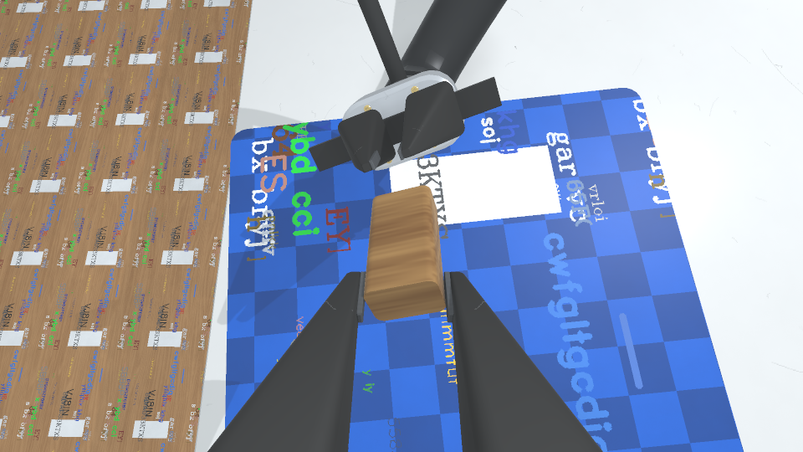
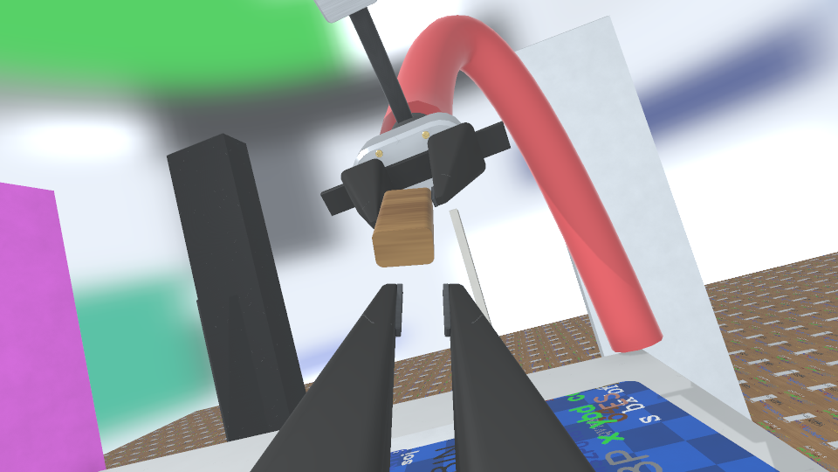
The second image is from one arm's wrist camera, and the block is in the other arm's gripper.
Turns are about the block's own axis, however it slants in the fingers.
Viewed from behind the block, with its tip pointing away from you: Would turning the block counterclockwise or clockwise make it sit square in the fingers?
Clockwise
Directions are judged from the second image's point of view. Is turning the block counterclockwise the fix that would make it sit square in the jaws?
Yes
